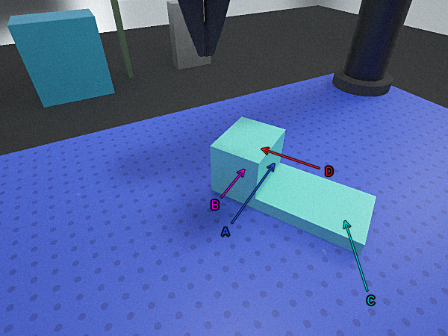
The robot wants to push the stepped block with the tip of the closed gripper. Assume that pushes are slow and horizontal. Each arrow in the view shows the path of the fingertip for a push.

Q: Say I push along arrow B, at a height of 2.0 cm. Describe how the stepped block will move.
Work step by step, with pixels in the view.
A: The push goes from (221, 197) to (243, 169).
In the view, it goes mostly up.
The center of mass is at (268, 173).
The push's line passes left of the center of mass.
Pushing up, left of the center of mass, turns it clockwise.
Answer: It slides, and turns clockwise by about 25° (seen from above).
